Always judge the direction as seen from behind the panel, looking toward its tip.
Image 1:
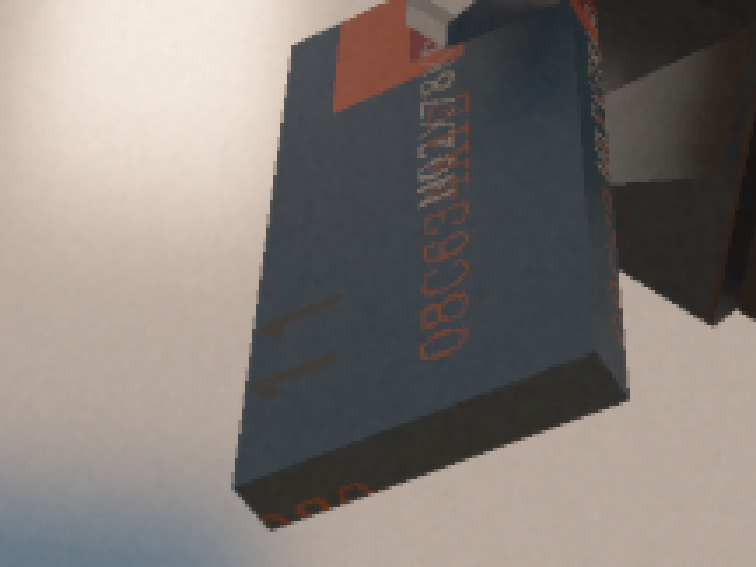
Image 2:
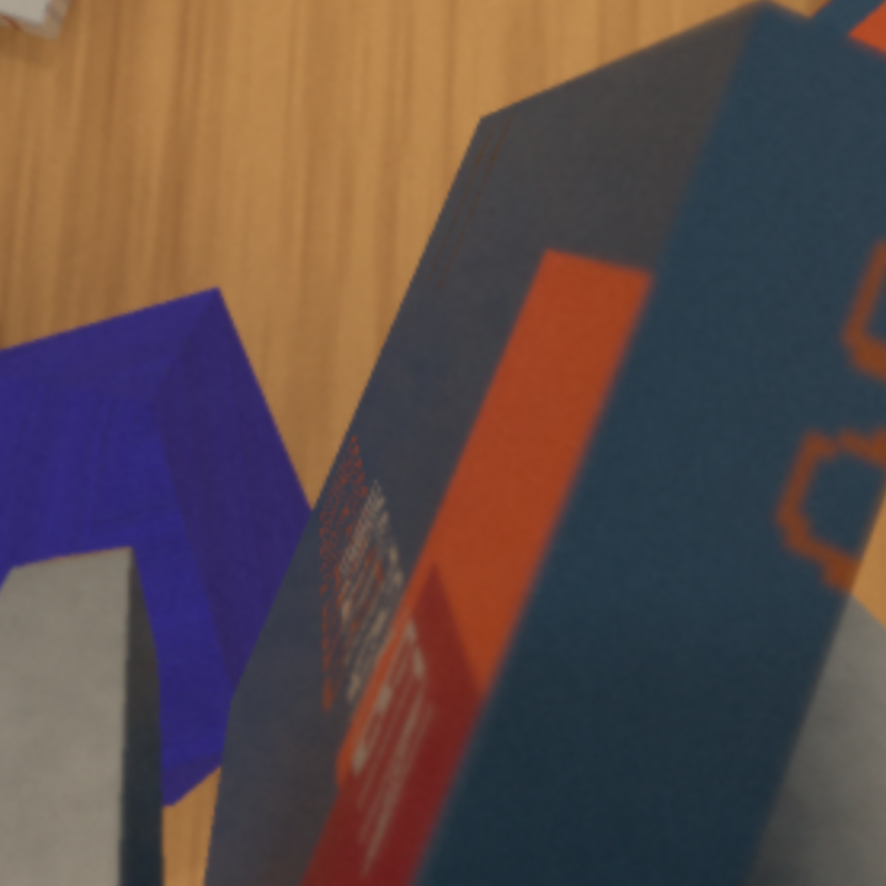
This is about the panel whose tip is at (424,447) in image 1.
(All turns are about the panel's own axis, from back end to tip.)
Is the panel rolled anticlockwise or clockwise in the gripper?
Clockwise
